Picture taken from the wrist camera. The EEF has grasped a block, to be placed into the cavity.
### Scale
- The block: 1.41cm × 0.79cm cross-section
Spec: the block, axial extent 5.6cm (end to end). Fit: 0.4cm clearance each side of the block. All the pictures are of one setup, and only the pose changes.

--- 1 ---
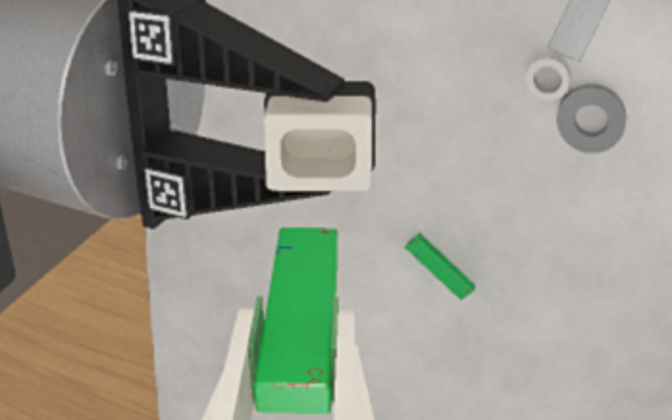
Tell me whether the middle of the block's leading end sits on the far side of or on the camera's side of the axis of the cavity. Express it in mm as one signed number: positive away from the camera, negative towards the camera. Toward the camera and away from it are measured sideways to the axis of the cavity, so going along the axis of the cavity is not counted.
0.0

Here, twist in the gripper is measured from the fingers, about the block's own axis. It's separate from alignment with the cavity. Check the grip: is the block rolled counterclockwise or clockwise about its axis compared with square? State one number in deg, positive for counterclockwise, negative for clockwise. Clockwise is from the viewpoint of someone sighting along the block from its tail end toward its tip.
0

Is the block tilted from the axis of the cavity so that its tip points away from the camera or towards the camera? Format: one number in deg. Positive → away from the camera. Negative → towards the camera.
0
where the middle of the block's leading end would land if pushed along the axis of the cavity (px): [318, 154]
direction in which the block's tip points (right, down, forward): [0.00, -0.38, 0.93]

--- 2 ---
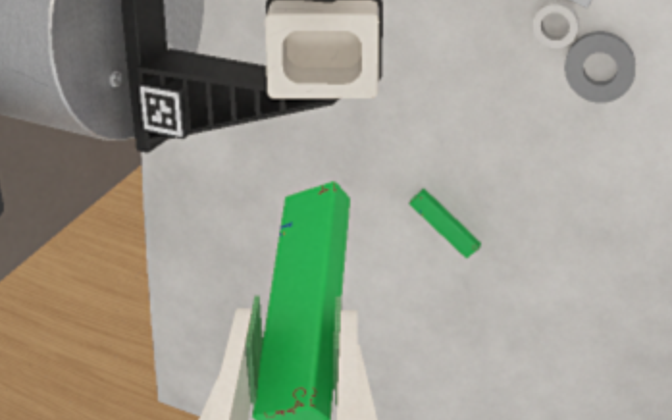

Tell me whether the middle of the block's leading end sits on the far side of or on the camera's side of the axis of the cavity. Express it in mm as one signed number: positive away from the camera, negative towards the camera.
16.3

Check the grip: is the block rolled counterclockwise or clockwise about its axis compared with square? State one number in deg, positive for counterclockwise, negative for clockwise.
30

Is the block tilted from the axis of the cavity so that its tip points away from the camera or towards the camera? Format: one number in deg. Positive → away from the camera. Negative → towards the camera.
-21
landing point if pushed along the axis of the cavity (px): [325, 112]
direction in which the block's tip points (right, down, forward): [0.06, -0.69, 0.72]

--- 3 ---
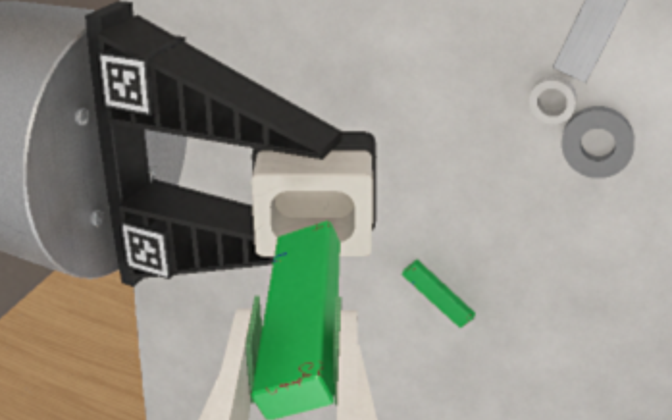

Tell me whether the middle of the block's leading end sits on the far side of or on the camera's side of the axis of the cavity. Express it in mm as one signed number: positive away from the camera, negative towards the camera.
-3.6

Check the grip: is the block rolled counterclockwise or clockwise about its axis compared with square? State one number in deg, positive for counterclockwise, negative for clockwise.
21

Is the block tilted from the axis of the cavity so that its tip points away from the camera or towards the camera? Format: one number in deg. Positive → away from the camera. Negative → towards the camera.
0
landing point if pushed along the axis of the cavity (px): [311, 205]
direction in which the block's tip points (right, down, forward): [0.00, -0.38, 0.93]

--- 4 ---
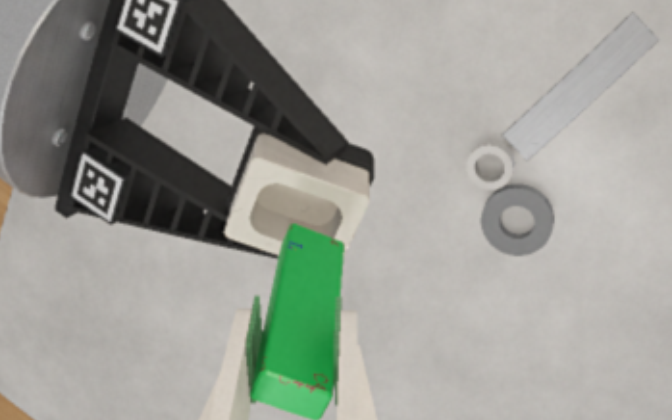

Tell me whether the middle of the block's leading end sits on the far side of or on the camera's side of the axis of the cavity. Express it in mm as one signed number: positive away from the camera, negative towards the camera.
1.3

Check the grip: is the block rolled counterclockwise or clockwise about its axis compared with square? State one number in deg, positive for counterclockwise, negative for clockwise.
-23

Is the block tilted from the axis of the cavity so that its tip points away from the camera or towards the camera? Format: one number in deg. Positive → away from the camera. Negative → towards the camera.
2
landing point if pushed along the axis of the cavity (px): [314, 224]
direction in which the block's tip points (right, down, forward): [0.02, -0.35, 0.94]

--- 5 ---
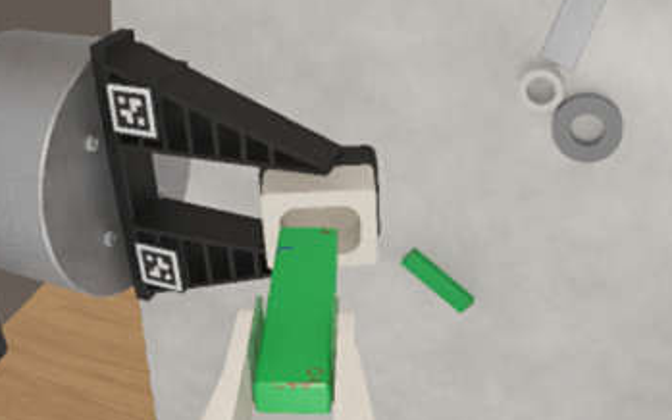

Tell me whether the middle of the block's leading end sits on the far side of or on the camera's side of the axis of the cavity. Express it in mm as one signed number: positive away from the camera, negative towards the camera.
-12.8

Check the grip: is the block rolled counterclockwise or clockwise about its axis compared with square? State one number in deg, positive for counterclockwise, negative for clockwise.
0

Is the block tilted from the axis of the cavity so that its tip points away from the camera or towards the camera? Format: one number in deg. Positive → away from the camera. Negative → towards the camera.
1
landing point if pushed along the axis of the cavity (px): [309, 190]
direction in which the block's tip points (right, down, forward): [0.00, -0.38, 0.93]
